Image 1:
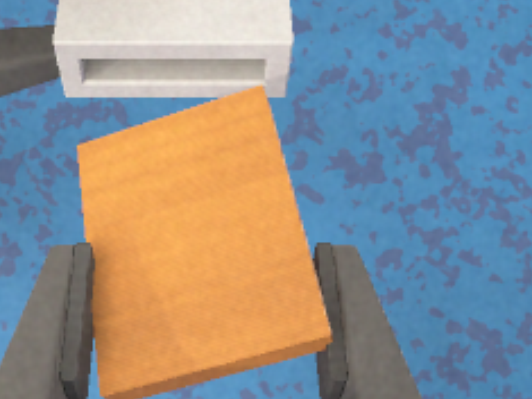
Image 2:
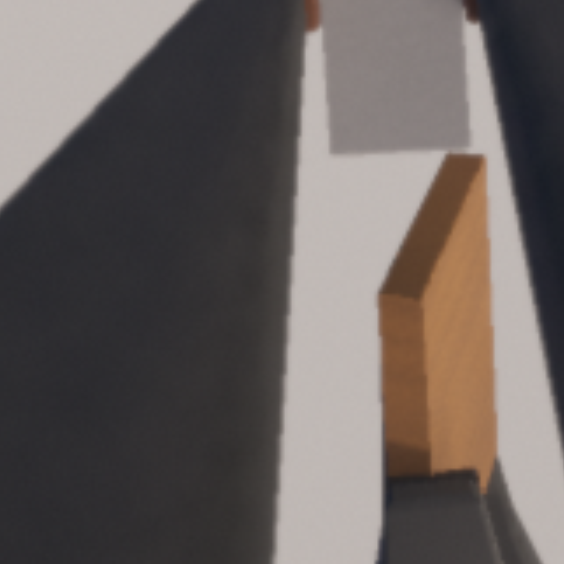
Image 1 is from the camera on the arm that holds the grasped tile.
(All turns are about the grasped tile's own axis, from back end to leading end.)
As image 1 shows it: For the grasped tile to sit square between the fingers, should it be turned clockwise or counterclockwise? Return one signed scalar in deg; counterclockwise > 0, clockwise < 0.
-17.0

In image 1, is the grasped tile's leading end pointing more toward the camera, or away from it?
Away
